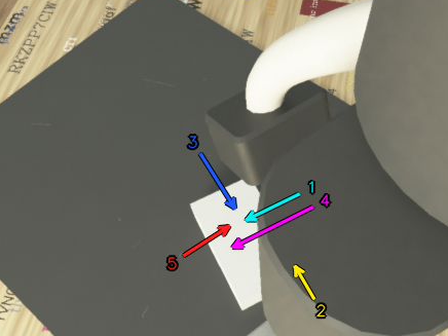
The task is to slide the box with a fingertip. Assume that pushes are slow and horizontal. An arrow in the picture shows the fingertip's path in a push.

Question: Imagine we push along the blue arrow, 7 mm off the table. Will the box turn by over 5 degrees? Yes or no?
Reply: No
